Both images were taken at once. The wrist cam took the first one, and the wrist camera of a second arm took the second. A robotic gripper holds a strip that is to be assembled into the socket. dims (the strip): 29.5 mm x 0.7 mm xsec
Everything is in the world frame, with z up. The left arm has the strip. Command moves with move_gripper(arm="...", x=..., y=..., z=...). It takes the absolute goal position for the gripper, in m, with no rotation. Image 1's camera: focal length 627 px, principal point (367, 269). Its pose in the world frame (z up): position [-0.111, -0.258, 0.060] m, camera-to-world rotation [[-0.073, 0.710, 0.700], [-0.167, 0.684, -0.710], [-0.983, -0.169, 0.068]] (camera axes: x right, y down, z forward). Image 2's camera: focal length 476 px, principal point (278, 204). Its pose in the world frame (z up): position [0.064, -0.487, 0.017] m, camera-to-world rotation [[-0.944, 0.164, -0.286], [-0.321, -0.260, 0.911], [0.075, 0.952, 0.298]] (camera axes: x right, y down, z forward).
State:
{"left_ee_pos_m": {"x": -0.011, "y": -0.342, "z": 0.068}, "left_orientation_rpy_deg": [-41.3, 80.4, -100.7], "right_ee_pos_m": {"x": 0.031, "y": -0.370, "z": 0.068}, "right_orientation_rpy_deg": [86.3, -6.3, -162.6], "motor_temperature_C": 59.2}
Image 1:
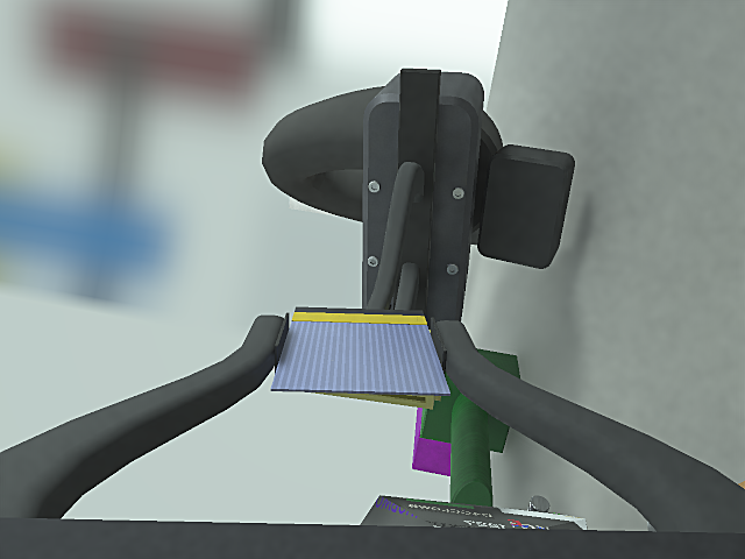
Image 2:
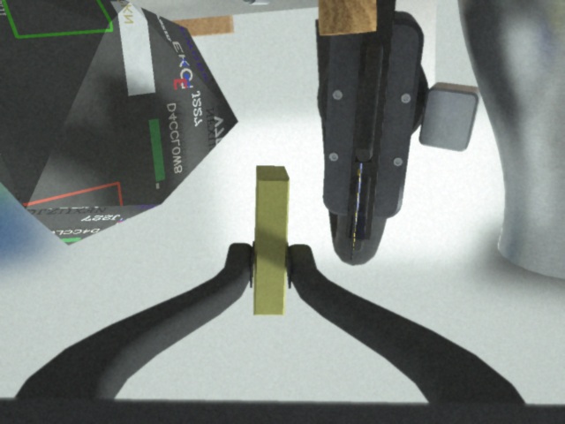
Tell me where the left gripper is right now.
{"x": -0.011, "y": -0.342, "z": 0.068}
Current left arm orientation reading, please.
[-41.3, 80.4, -100.7]
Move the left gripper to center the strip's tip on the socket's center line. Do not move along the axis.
move_gripper(arm="left", x=0.016, y=-0.334, z=0.064)
